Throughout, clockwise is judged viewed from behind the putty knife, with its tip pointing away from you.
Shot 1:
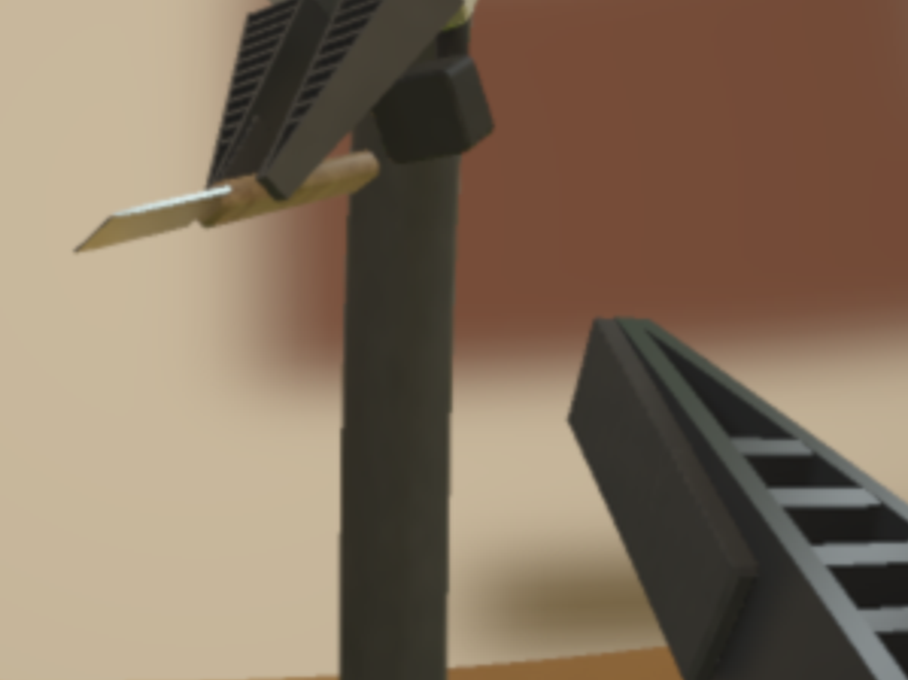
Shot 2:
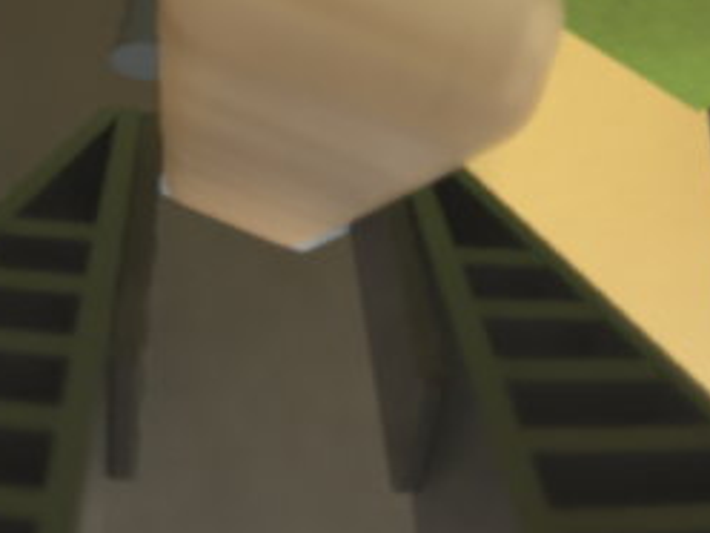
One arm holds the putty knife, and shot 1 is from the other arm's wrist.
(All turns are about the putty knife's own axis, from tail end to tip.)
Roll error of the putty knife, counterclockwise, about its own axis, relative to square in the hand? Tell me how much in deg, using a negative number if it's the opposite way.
-19
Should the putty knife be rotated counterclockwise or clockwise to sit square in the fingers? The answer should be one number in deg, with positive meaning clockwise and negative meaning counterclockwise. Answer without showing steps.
-19
